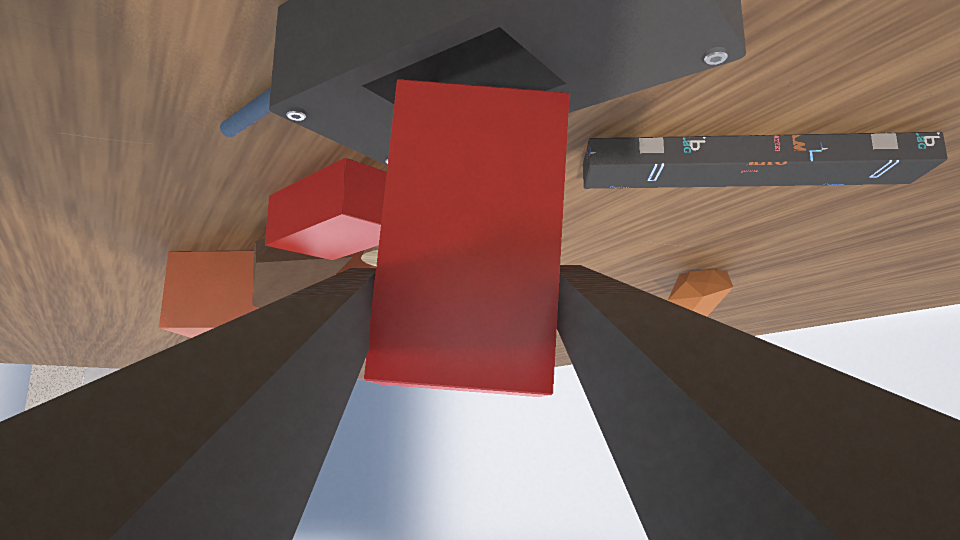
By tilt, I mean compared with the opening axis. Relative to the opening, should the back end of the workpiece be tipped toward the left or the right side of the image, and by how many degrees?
Toward the right side, 4 degrees
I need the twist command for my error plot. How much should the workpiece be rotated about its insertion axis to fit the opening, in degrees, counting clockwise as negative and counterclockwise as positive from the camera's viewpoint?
37°
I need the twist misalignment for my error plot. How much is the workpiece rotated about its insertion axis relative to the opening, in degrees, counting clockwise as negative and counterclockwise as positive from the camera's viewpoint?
-37°
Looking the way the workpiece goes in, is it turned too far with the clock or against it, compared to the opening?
With it
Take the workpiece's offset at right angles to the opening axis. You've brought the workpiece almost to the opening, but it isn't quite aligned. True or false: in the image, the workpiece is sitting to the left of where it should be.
False
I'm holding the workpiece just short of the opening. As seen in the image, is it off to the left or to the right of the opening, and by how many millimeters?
To the right, 4.4 mm
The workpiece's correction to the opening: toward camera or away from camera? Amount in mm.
Away from camera, 3.4 mm.
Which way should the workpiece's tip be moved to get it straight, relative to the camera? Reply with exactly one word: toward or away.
away
